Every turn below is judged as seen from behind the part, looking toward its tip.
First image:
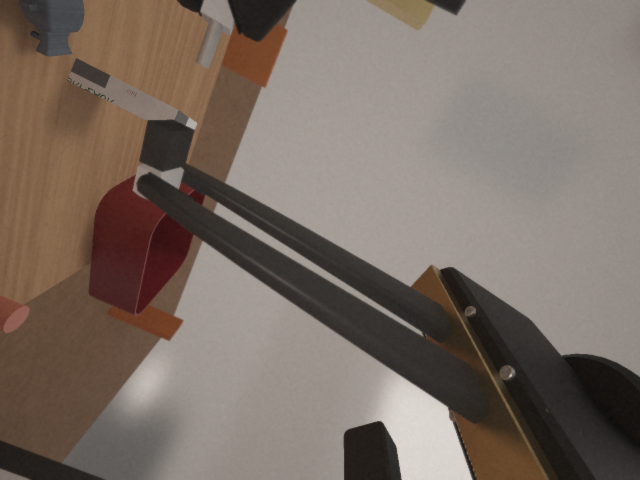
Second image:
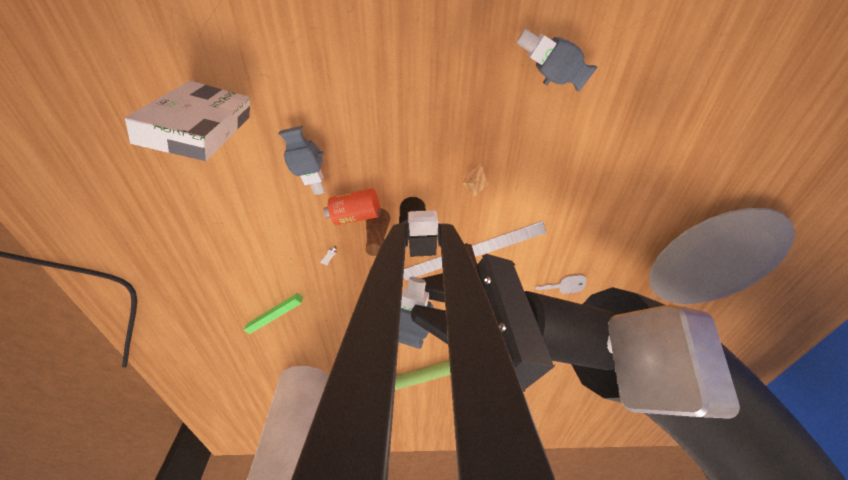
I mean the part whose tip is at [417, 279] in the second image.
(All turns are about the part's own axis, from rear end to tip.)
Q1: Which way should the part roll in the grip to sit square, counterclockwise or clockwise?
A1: clockwise
